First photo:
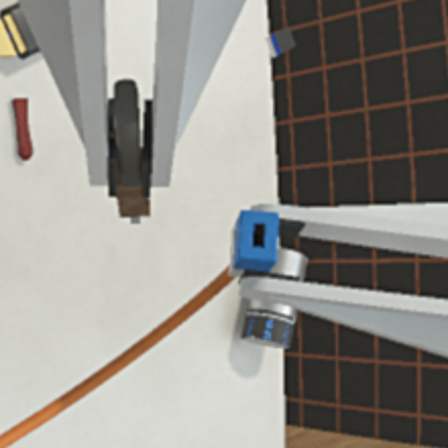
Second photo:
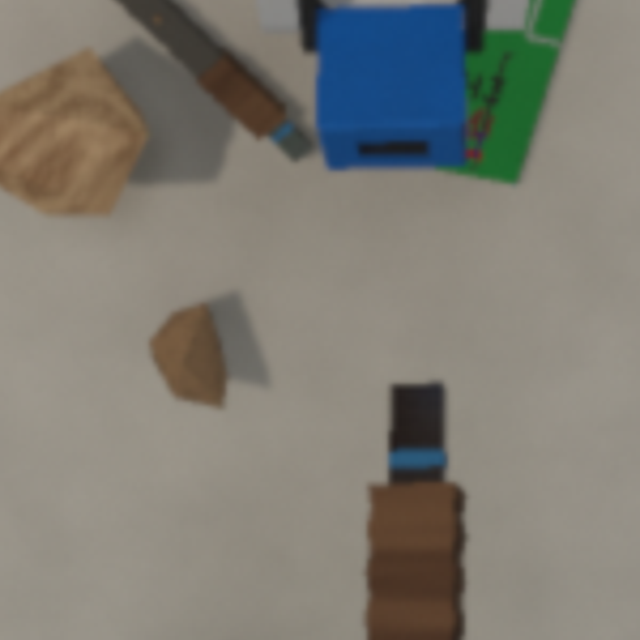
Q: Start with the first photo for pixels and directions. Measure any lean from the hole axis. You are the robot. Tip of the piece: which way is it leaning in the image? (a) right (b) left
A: a
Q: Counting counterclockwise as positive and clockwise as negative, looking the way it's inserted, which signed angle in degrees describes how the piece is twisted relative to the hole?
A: 8.1°
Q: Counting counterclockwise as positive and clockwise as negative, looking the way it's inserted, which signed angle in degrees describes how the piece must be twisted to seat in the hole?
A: -8.1°
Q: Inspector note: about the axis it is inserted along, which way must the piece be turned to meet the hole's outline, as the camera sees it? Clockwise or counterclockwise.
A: clockwise
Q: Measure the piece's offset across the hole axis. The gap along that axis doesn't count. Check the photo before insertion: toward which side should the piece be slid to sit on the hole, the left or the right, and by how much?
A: The right, 32.2 mm
